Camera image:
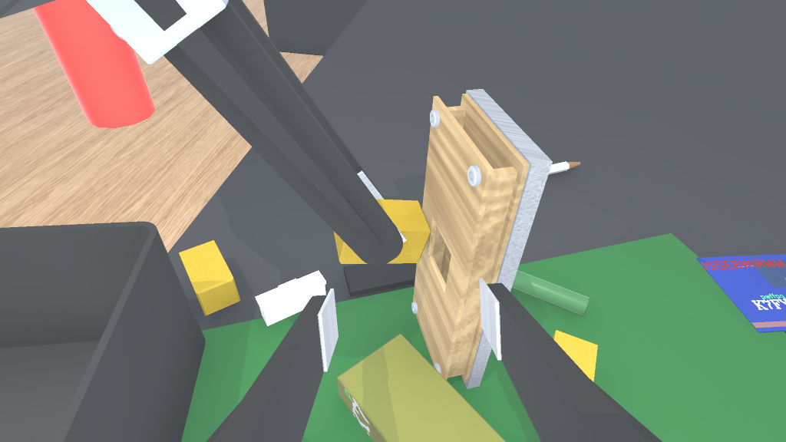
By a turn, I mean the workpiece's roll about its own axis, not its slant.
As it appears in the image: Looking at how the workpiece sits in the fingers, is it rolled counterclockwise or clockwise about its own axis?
clockwise
